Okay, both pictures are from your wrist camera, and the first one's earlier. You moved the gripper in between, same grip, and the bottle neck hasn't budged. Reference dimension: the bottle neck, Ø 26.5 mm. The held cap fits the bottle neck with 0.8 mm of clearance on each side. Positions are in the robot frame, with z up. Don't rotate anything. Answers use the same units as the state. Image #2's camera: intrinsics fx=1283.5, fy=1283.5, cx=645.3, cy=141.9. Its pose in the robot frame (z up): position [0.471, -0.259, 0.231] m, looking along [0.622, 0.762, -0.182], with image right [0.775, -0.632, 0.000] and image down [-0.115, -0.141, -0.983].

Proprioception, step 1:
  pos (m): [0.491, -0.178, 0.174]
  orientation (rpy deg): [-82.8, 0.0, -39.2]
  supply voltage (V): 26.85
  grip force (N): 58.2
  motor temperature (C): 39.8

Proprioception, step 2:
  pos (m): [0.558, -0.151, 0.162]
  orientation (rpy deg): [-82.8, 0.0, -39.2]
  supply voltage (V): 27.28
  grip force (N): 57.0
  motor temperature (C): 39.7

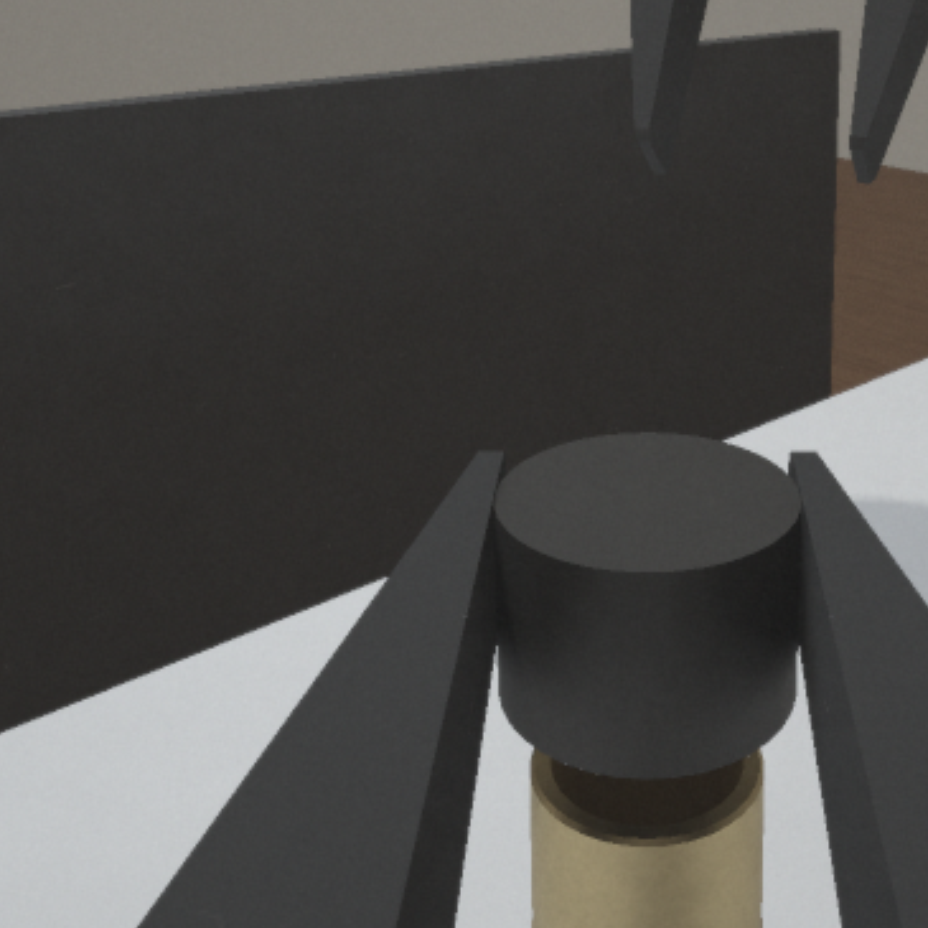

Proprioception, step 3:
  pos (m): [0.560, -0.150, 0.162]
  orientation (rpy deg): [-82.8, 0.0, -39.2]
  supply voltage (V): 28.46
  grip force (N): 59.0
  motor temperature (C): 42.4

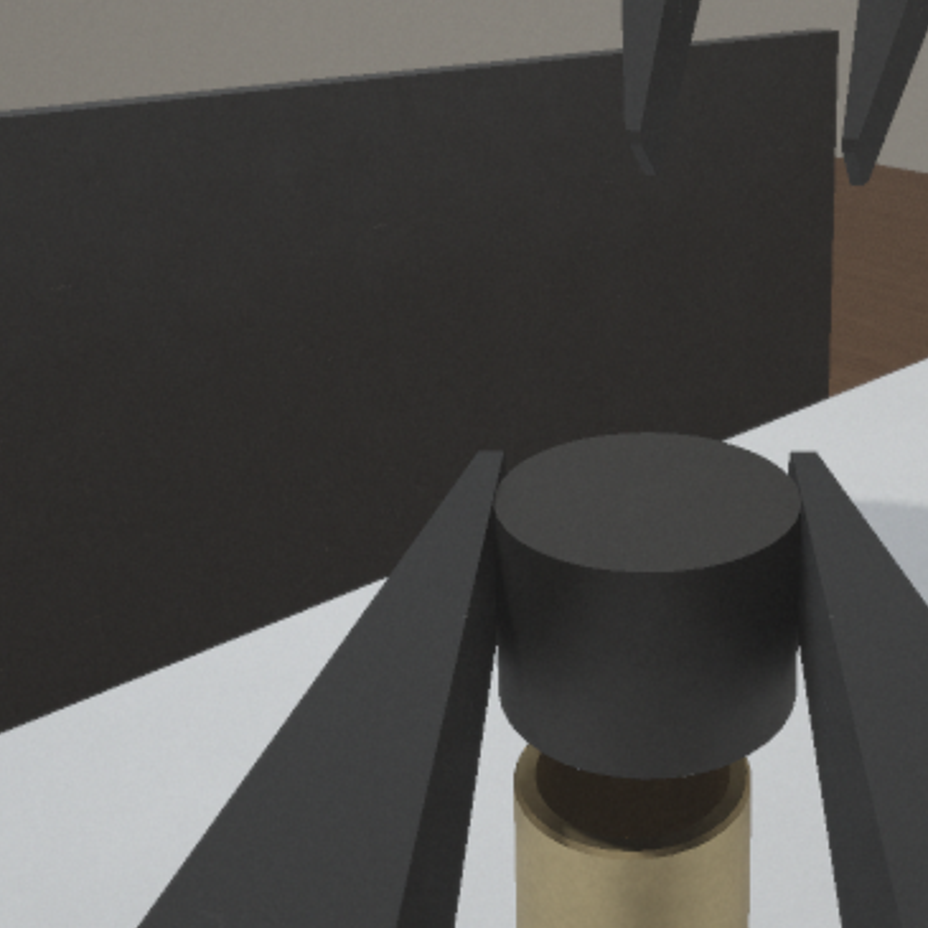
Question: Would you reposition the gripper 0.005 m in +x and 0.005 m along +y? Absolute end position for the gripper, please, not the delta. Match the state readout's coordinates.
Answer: [0.565, -0.145, 0.162]
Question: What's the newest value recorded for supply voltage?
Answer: 28.46 V
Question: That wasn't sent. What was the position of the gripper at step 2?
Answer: [0.558, -0.151, 0.162]
